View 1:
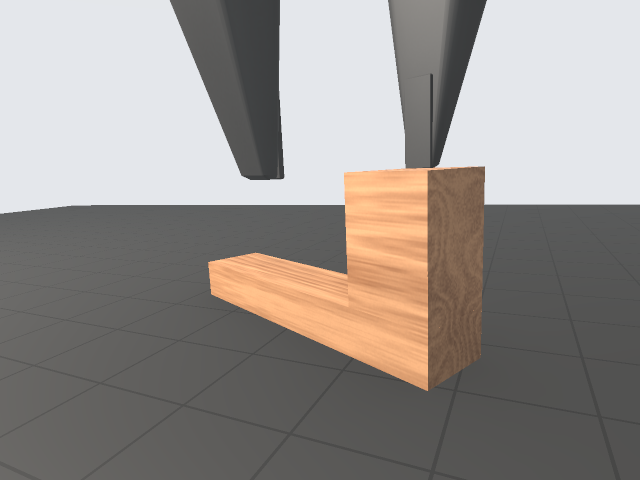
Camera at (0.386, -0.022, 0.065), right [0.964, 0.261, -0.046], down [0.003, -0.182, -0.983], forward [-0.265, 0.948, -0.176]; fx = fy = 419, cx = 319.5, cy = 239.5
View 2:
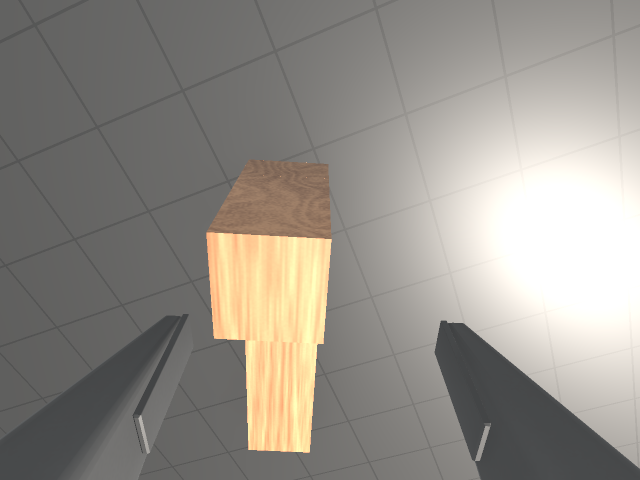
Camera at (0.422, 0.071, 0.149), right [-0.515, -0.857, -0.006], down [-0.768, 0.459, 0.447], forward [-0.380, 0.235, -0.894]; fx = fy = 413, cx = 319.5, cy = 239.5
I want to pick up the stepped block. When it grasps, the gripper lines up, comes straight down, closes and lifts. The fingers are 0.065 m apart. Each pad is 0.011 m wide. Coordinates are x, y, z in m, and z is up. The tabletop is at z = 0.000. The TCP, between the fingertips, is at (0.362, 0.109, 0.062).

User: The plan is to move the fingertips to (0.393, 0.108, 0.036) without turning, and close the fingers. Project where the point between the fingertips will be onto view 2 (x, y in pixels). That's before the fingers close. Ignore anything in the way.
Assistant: (265, 198)

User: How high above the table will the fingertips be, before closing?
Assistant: 0.036 m

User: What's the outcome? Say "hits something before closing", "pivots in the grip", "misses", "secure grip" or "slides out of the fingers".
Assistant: secure grip
